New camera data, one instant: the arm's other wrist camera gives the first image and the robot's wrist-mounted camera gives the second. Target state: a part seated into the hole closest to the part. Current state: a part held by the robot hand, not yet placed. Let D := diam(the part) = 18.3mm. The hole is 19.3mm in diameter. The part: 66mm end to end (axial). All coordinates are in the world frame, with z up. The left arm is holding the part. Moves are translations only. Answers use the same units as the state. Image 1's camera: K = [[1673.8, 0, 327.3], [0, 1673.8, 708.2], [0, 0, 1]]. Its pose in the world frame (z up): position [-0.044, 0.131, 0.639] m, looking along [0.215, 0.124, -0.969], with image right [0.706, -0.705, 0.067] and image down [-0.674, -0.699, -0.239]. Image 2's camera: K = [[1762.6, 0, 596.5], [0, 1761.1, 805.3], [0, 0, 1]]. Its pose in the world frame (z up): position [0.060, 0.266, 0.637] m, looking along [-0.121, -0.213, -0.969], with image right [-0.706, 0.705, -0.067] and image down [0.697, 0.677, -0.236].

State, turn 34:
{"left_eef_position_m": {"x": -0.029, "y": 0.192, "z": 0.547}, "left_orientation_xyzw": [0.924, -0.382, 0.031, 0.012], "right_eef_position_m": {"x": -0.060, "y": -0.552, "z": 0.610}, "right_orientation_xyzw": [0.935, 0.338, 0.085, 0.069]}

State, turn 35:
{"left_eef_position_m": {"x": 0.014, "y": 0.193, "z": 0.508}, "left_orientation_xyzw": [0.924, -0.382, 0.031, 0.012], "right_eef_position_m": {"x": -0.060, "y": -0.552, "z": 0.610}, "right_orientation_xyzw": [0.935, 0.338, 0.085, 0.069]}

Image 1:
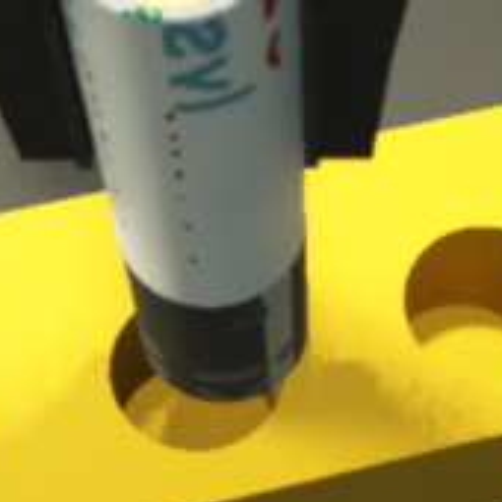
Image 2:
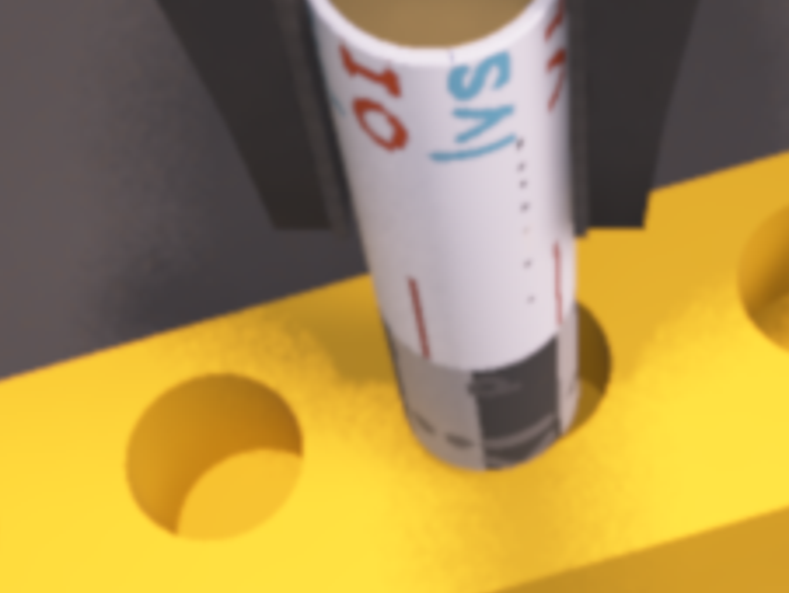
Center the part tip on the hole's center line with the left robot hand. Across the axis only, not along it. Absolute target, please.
{"x": 0.009, "y": 0.192, "z": 0.508}
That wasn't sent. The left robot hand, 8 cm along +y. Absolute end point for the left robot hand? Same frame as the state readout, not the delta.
{"x": 0.014, "y": 0.273, "z": 0.508}
